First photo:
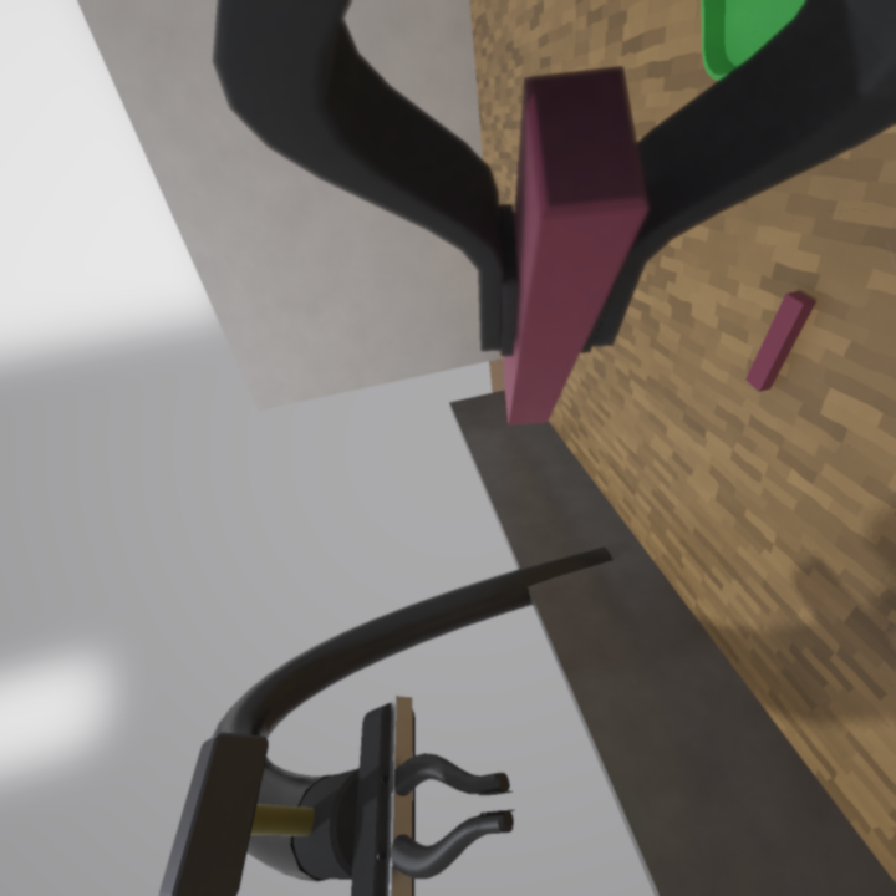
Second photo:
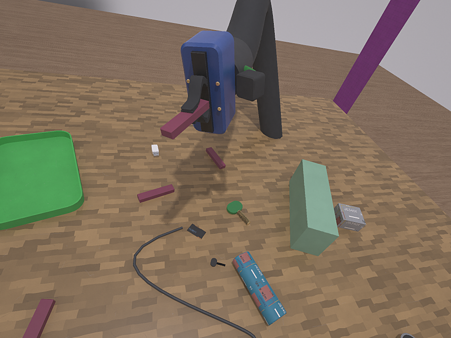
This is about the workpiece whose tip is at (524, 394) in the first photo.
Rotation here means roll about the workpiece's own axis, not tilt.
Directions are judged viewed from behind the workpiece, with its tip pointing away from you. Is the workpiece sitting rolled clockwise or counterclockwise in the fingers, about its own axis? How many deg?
Counterclockwise, 2 deg
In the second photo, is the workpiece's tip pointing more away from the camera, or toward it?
Toward
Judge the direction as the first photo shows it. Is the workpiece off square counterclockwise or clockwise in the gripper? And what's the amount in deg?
Counterclockwise, 2 deg
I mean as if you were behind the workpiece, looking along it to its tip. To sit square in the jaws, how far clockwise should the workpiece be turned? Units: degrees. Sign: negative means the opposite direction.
2
